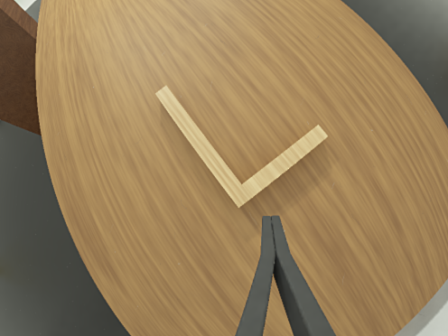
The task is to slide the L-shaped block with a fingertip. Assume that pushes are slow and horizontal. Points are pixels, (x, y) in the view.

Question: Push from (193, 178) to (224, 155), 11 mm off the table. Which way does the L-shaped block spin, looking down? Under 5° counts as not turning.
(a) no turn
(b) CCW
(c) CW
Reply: a

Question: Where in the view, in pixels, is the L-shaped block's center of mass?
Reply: (232, 148)
